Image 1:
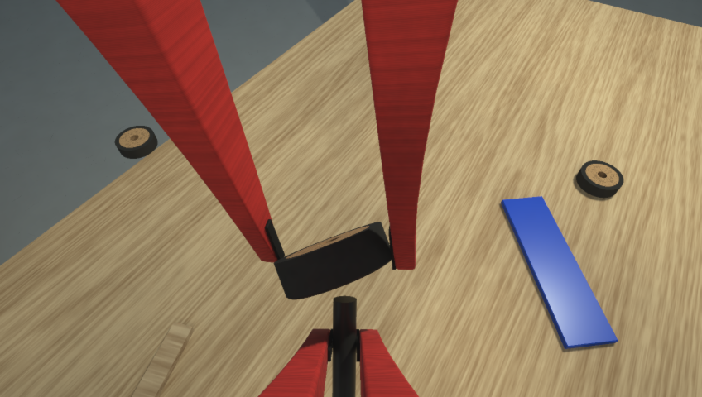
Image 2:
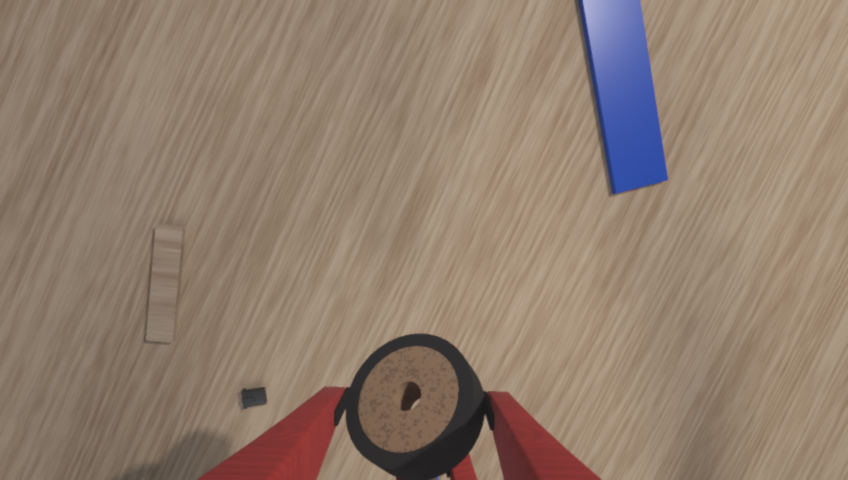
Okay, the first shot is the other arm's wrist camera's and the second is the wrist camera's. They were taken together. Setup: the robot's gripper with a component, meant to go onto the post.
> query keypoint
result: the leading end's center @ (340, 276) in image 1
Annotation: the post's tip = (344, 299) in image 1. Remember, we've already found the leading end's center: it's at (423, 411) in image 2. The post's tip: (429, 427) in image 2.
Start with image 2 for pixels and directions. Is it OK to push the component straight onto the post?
Not yet. Tilt the component's tail end 22 degrees right, pivoting on its leading end. Move the component 2.0 mm right and 2.2 mm closer to the camera. Then slide it straight on.
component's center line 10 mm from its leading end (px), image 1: (330, 249)
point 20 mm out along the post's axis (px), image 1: (345, 240)
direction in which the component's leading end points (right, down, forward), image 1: [0.35, 0.93, -0.02]
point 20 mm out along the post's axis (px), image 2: (430, 401)
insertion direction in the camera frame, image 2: [-0.02, 0.65, 0.76]
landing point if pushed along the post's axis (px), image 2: (423, 420)
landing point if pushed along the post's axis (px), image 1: (340, 296)
